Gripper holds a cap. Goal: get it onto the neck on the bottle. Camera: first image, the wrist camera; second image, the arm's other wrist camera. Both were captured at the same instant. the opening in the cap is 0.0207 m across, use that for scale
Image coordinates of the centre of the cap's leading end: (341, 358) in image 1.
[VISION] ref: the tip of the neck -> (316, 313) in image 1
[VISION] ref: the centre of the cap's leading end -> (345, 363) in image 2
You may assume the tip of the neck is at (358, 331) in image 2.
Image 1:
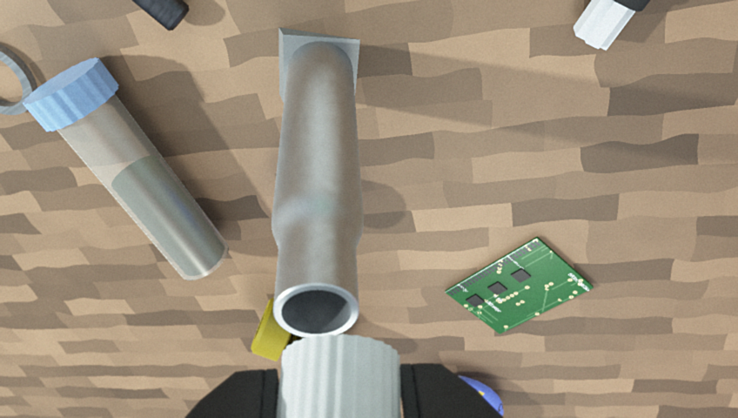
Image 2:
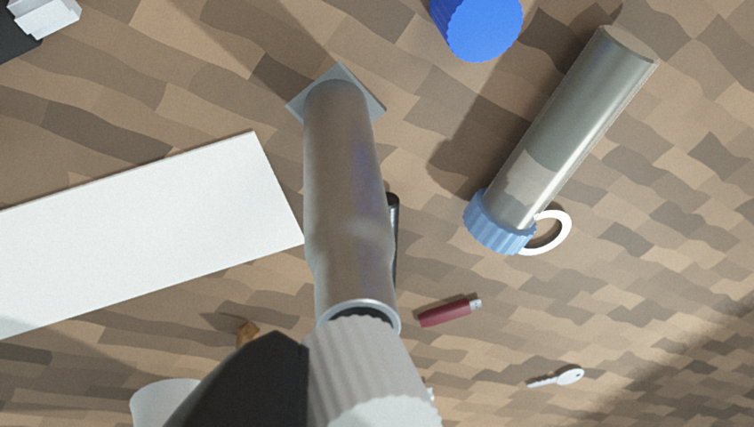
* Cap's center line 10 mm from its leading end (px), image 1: (339, 405)
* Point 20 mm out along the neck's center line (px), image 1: (315, 391)
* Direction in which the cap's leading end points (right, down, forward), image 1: [0.01, -0.81, 0.59]
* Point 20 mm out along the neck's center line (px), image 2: (366, 405)
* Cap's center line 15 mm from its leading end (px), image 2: (366, 418)
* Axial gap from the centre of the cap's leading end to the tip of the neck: 0.012 m
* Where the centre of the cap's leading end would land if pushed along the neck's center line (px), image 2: (342, 320)
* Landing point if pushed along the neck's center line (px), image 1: (340, 312)

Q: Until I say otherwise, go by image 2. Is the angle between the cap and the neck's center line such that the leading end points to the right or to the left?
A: Left

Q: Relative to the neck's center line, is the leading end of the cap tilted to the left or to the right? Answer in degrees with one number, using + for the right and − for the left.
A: -12.0

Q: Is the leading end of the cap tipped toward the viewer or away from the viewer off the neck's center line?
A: Away

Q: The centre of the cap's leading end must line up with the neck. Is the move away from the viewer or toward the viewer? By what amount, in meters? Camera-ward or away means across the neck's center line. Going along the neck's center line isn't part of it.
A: Away, 0.004 m

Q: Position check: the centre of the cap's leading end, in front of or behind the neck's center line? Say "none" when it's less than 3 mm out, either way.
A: In front

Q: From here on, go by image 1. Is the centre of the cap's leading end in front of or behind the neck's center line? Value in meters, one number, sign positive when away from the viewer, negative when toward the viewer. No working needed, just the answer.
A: 0.000
